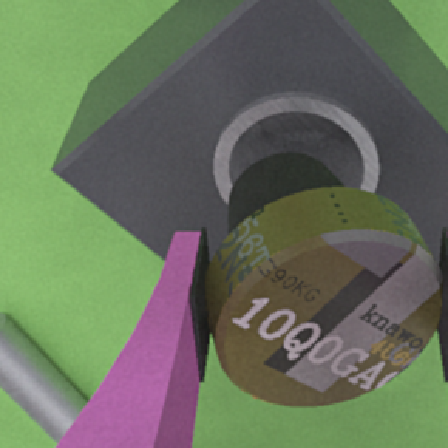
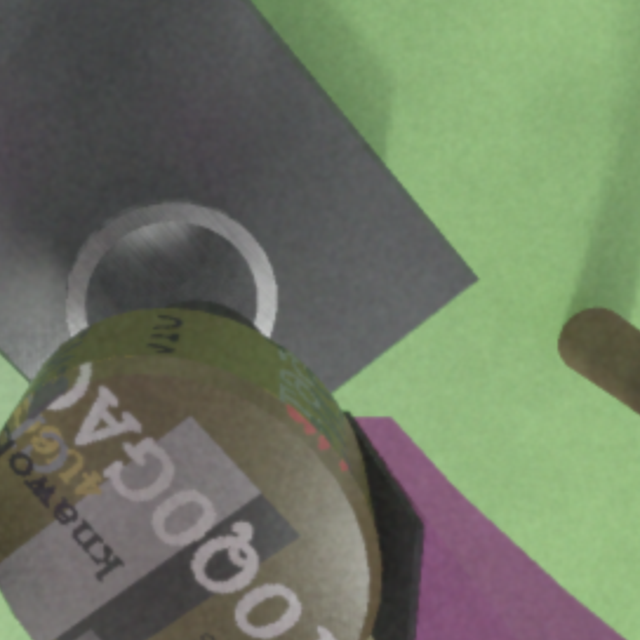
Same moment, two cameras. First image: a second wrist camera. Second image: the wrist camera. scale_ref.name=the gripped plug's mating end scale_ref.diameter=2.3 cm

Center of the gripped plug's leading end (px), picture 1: x=282, y=199
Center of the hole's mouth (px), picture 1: x=296, y=171
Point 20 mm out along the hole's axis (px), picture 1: x=293, y=242
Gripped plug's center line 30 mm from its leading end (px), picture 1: x=335, y=328
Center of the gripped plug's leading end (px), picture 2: x=201, y=371
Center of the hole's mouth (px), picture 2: x=171, y=304
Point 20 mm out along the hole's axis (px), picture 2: x=197, y=385
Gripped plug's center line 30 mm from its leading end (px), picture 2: x=165, y=552
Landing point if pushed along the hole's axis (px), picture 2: x=185, y=323
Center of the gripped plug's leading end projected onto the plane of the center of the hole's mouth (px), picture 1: x=285, y=158

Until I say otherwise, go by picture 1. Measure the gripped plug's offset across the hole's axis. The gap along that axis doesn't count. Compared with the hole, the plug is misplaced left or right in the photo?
Left

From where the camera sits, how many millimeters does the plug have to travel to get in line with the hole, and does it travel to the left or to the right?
2.1 mm, to the right

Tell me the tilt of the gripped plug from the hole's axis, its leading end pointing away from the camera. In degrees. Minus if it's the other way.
-1

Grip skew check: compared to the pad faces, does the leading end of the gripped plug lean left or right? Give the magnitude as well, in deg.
Left, 16 deg

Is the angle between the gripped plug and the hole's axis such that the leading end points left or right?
Left

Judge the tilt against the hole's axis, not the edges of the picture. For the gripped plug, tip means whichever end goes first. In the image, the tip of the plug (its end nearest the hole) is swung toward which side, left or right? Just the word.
left

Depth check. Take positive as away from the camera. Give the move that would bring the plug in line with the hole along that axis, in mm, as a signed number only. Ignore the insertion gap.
+2.5

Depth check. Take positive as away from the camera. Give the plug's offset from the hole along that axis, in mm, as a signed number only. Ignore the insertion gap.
-2.5
